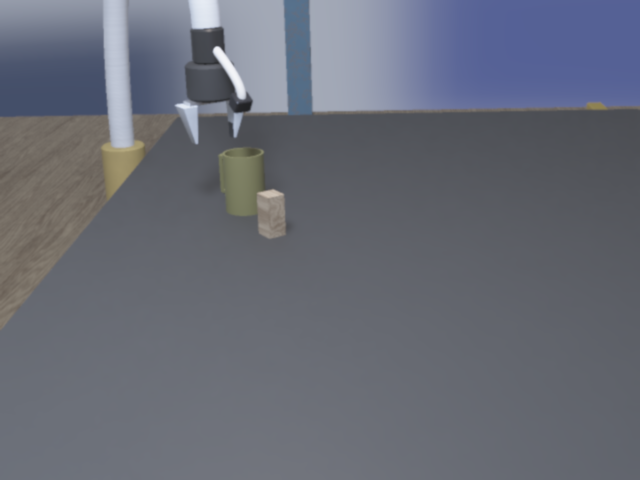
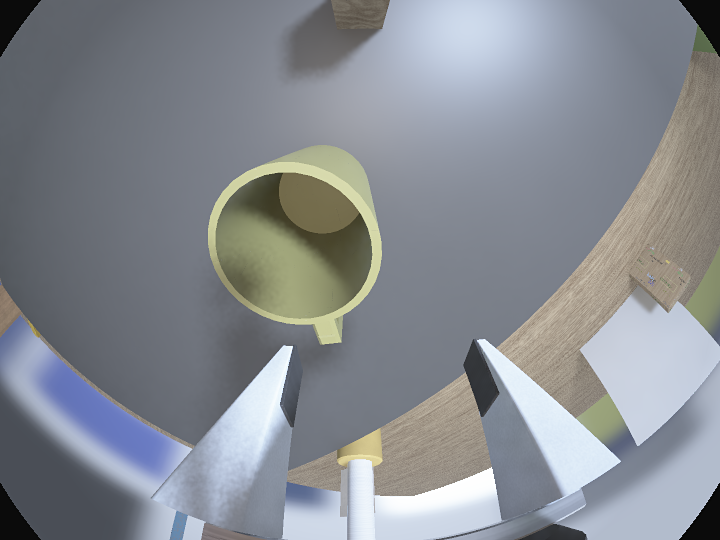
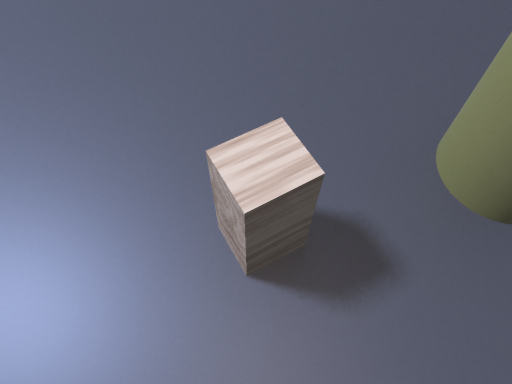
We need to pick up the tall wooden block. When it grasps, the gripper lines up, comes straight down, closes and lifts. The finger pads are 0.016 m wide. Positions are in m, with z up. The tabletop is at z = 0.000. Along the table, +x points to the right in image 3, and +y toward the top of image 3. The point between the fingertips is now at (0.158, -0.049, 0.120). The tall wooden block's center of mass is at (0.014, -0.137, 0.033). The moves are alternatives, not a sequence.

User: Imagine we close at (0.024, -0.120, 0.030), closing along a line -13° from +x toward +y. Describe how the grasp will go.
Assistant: It slips out of the fingers as they lift.

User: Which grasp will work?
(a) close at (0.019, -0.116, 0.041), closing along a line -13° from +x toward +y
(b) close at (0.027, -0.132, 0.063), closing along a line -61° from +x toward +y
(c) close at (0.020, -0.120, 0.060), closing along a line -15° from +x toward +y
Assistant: (b)

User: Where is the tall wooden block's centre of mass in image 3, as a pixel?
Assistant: (262, 204)

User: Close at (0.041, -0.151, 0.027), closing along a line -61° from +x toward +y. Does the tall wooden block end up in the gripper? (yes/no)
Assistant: no

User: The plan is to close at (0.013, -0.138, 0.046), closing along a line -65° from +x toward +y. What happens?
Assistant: It's held firmly, and lifts cleanly.

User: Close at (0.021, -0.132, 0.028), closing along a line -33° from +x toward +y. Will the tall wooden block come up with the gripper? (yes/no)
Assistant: yes
